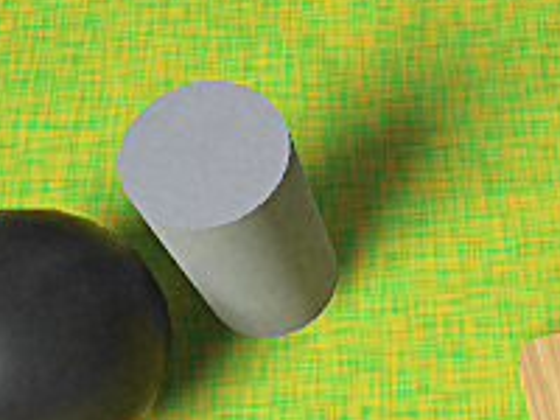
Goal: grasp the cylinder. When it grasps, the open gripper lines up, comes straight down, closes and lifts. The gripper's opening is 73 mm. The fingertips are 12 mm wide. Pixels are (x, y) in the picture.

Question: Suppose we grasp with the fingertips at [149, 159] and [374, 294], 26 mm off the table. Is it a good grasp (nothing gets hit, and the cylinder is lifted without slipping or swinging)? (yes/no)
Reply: yes
